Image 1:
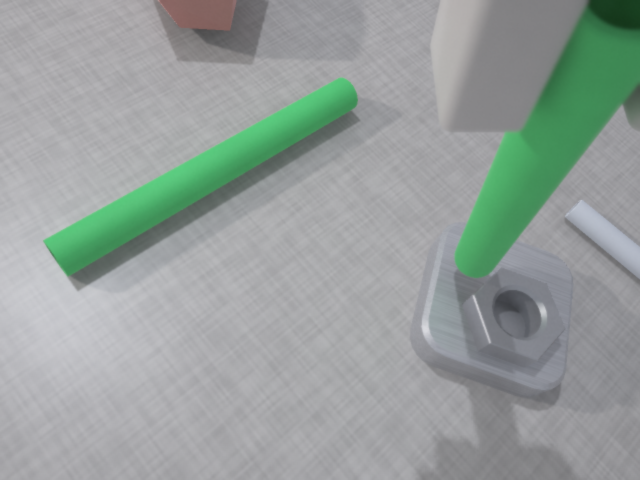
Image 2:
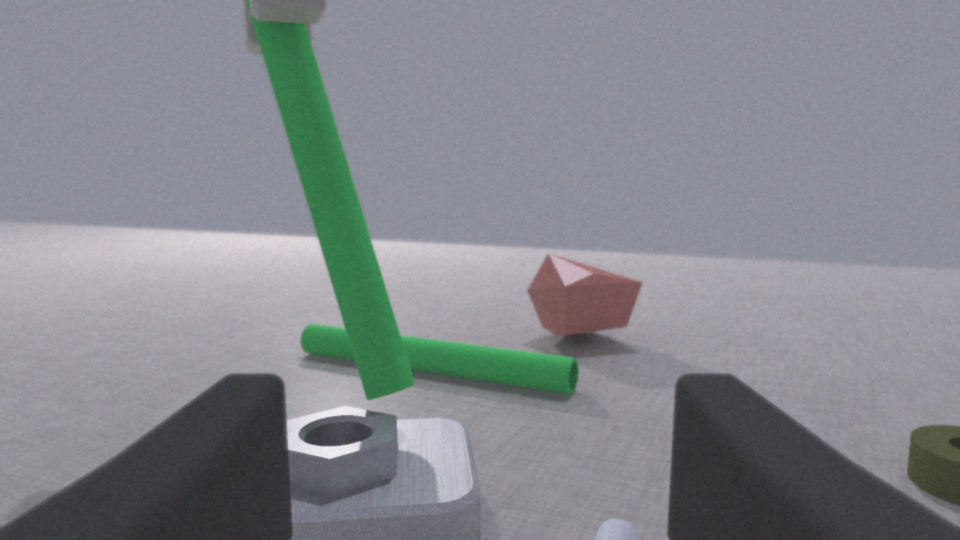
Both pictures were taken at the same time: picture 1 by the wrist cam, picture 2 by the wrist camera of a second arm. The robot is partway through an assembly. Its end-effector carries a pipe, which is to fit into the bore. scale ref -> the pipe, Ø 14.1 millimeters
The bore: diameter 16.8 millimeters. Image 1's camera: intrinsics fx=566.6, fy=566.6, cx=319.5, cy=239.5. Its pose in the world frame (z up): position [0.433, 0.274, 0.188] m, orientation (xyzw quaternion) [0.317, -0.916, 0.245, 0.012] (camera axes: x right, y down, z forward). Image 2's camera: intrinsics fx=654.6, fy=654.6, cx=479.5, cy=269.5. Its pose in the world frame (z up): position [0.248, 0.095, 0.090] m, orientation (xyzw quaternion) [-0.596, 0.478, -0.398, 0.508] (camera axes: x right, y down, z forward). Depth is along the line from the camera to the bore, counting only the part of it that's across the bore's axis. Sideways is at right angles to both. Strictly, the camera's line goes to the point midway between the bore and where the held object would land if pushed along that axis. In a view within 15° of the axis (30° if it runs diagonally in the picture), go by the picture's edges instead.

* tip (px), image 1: [475, 257]
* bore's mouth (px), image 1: [519, 312]
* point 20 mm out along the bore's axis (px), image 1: [552, 290]
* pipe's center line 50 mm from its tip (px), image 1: [503, 210]
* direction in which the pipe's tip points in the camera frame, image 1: [0.12, 0.27, 0.96]
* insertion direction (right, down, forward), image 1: [-0.18, 0.44, 0.88]
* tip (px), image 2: [391, 391]
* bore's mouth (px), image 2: [338, 429]
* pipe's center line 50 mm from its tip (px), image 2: [339, 222]
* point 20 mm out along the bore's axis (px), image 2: [334, 353]
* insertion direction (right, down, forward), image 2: [0.01, 0.99, 0.17]
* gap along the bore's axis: 2.6 mm
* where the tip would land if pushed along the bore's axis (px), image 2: [391, 400]
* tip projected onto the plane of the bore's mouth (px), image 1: [472, 260]
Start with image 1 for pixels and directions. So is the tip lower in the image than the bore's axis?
no
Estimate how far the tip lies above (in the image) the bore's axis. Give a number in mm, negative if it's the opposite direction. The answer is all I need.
+22.8
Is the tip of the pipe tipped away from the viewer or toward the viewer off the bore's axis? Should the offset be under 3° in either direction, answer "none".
away
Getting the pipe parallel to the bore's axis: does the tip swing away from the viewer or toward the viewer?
toward
